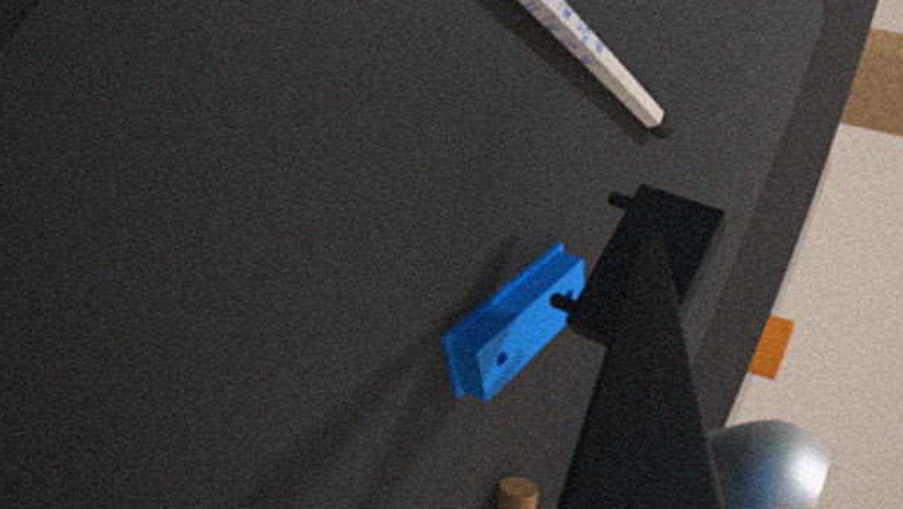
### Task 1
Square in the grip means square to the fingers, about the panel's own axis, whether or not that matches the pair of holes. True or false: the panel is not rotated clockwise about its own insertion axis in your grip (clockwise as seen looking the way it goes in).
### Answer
True
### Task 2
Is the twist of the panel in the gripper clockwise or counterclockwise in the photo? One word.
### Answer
counterclockwise
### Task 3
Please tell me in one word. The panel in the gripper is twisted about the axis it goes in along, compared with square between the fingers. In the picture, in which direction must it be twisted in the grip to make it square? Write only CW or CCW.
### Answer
CW
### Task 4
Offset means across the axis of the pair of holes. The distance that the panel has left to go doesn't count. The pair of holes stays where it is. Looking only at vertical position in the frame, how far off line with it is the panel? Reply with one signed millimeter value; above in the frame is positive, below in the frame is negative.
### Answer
+25 mm
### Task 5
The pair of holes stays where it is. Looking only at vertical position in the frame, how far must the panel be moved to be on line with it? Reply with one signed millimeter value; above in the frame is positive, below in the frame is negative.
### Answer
-25 mm
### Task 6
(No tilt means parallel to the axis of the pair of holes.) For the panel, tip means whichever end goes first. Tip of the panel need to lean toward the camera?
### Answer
No
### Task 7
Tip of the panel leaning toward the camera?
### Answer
Yes
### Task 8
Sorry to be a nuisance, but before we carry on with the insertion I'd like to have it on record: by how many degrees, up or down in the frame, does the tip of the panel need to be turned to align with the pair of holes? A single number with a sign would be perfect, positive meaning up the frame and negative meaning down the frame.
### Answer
-4°
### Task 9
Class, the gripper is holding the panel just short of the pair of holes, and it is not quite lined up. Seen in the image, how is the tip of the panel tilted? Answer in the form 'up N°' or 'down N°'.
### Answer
up 4°
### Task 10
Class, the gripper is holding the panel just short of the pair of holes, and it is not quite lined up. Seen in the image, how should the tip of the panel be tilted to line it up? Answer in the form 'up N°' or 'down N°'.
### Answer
down 4°
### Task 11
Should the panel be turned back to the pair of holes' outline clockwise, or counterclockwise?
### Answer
clockwise
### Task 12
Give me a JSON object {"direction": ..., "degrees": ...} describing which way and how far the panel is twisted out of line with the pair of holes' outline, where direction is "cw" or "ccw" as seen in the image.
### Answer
{"direction": "ccw", "degrees": 32}
